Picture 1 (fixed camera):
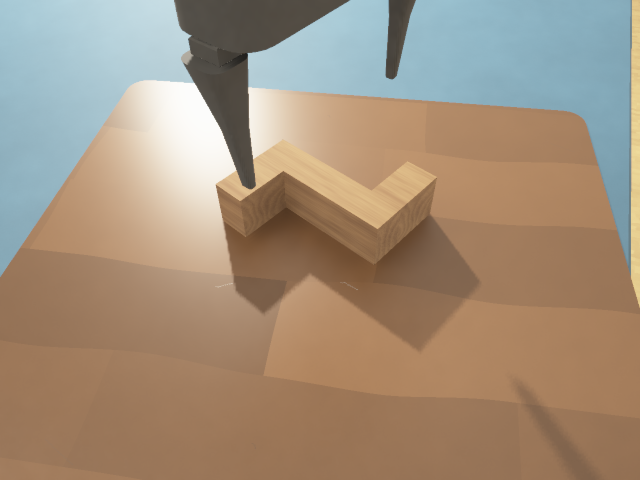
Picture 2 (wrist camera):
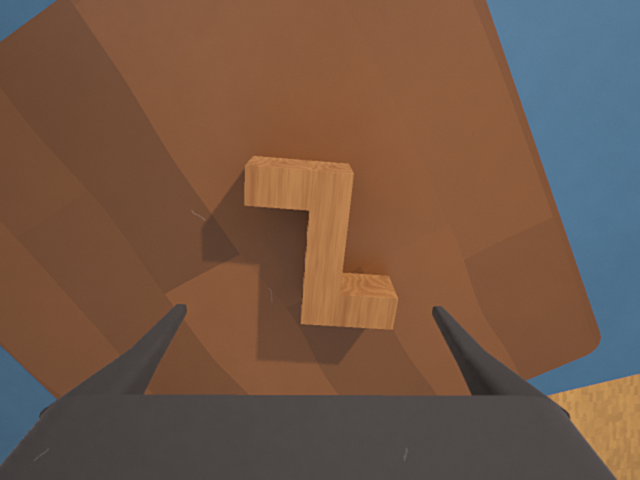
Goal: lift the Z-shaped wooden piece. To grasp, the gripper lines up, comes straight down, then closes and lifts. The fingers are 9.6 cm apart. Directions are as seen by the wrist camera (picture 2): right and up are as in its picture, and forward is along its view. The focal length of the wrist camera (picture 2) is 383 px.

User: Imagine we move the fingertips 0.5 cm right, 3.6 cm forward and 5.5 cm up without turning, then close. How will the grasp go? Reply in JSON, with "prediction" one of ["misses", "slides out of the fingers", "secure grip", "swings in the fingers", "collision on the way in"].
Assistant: {"prediction": "secure grip"}

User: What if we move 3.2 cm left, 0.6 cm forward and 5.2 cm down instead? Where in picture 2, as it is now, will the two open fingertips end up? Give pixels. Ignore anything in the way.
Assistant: [114, 433] and [350, 434]

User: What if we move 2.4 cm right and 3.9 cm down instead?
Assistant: [247, 409] and [492, 410]
